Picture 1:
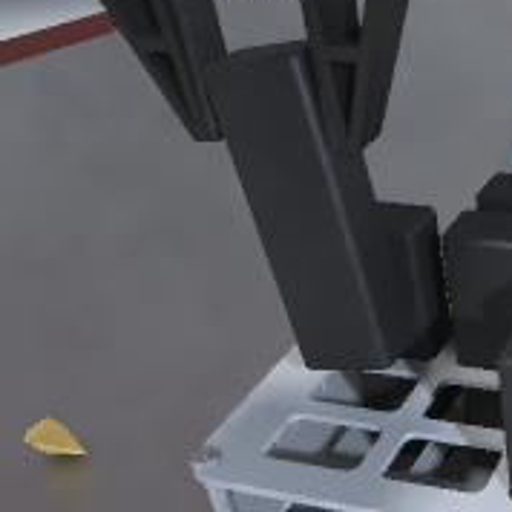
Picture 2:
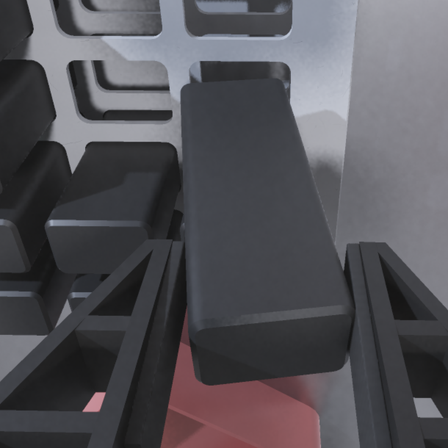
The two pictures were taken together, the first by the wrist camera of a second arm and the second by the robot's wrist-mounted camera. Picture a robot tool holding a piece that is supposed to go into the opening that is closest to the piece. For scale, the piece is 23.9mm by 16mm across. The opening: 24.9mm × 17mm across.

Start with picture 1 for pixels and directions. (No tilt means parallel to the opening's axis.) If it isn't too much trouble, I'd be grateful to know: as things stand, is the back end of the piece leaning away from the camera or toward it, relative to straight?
Away

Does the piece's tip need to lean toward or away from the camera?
It needs to lean away from the camera.

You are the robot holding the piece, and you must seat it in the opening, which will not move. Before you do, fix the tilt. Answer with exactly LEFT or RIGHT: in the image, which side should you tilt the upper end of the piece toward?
RIGHT

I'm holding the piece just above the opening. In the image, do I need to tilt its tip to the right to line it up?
No

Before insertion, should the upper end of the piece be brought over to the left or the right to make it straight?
right

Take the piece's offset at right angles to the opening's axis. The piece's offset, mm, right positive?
0.7 mm

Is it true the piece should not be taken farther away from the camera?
No
